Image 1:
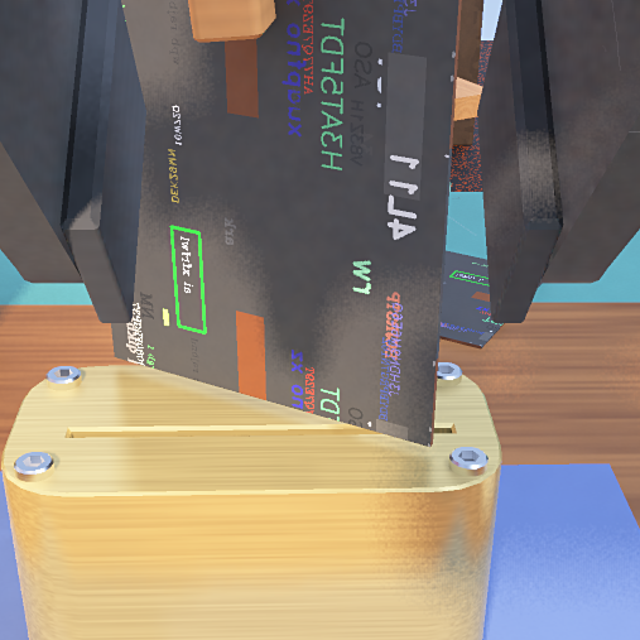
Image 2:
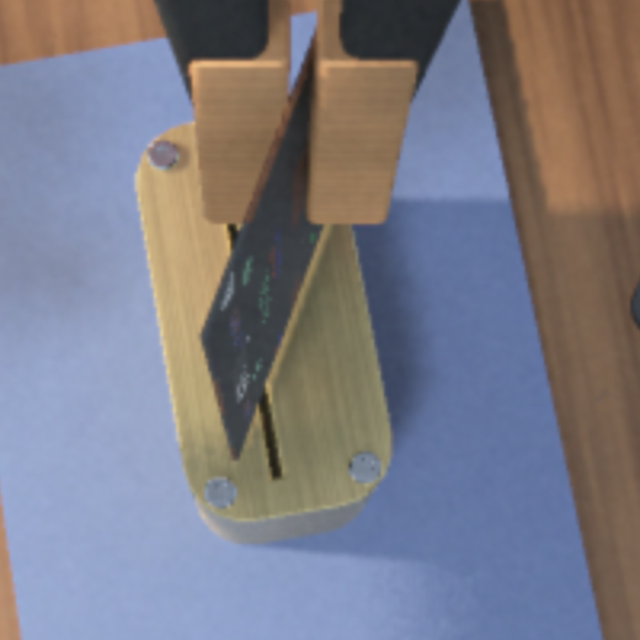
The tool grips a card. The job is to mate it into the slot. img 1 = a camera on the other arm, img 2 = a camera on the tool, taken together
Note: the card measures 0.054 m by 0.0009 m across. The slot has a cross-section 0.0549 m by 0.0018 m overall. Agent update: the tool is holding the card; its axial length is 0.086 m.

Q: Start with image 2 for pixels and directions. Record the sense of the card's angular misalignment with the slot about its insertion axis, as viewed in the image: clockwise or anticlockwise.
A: clockwise

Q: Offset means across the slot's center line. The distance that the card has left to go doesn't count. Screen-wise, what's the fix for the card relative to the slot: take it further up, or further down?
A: Take it further down on the screen.

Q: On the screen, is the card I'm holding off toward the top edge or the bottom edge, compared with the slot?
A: top

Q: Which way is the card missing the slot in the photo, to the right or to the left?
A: It's missing it to the right.

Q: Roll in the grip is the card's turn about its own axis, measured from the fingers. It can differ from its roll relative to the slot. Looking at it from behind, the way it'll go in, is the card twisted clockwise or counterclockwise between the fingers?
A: clockwise
